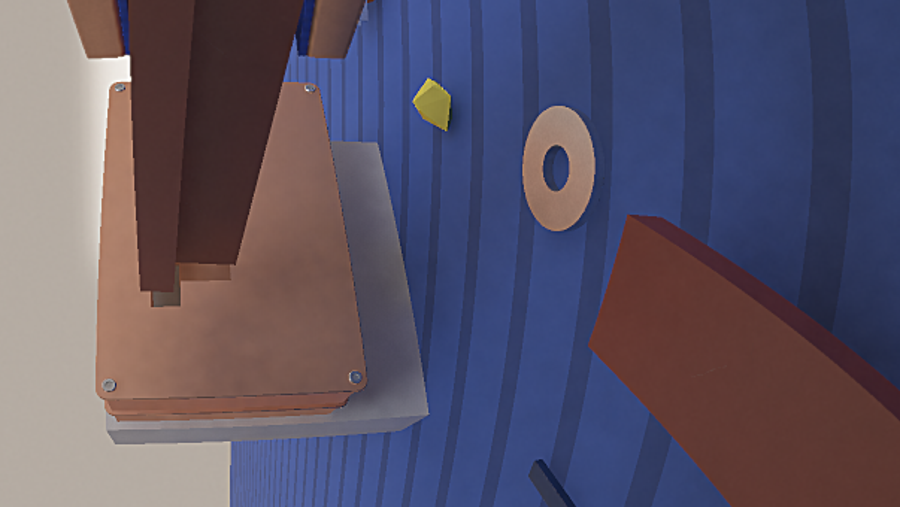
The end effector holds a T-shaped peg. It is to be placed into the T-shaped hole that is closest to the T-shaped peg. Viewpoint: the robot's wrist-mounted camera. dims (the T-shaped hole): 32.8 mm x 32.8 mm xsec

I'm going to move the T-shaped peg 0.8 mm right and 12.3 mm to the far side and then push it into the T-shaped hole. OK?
Not yet. Turn the T-shaped peg 3° counterclockwise, as seen from its back end. Then make that move, and push it straight in.

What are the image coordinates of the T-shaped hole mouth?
[190, 269]

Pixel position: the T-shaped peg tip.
[189, 250]

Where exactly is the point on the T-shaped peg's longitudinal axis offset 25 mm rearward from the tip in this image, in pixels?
[193, 211]

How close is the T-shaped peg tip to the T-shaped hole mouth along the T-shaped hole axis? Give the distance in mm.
39.6 mm

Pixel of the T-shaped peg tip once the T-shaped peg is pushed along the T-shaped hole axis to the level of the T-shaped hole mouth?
[187, 296]
